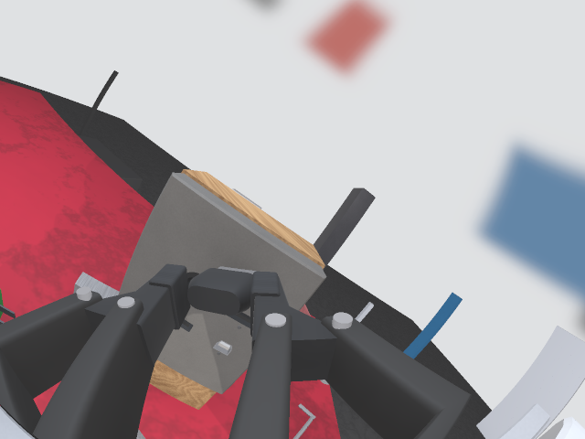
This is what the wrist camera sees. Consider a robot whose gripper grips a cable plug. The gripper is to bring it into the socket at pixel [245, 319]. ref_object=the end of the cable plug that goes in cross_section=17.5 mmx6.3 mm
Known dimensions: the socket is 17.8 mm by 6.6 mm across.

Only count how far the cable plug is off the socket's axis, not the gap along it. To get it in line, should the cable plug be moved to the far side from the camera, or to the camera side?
To the far side from the camera, 24.9 mm.

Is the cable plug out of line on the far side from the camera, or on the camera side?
On the camera side, 24.9 mm.

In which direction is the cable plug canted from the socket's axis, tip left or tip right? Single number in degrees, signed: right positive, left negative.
9

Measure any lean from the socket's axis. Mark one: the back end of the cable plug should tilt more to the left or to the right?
right

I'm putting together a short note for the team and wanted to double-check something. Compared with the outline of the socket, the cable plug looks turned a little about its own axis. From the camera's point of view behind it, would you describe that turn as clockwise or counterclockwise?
Counterclockwise

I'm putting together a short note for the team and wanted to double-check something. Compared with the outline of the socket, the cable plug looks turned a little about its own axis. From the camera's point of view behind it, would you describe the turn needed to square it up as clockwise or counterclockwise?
Clockwise

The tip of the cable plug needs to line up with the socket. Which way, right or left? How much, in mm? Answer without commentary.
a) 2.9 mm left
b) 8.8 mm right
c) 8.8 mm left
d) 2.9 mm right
b
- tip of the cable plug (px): (238, 275)
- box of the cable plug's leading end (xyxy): [220, 266, 257, 284]
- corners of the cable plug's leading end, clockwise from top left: (220, 266), (257, 270), (257, 284), (220, 279)
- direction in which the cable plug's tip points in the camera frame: [0.06, -0.05, 1.00]
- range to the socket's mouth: 12.0 cm
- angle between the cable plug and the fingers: 13°
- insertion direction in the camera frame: [-0.07, -0.16, 0.98]
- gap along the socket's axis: 3.1 mm
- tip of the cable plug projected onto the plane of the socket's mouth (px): (239, 272)
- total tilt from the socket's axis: 10°
